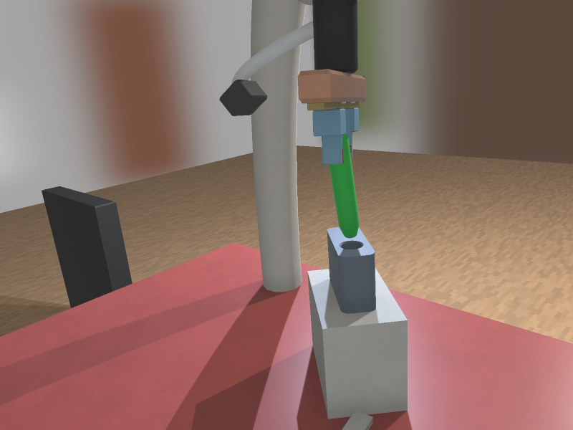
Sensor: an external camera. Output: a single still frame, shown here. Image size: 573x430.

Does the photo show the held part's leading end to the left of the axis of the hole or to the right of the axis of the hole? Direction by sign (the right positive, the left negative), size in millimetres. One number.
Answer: 0

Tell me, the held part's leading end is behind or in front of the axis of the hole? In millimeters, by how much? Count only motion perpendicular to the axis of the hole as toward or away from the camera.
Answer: Unclear from this view: somewhere between 4 mm in front and 9 mm behind. A closer look or another angle would help.

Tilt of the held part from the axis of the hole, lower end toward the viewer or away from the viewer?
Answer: away

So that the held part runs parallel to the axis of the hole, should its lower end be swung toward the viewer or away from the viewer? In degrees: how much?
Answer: 17° toward

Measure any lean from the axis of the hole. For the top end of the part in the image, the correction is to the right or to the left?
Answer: right

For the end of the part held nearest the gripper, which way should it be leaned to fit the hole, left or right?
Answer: right
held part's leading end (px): (350, 234)
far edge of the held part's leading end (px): (350, 230)
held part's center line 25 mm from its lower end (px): (347, 215)
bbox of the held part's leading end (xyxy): [343, 230, 357, 238]
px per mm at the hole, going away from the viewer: 0.3
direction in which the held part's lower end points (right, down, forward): [0.19, 0.81, 0.55]
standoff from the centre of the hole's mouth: 11 mm
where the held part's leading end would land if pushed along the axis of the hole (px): (350, 243)
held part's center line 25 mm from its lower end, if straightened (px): (349, 212)
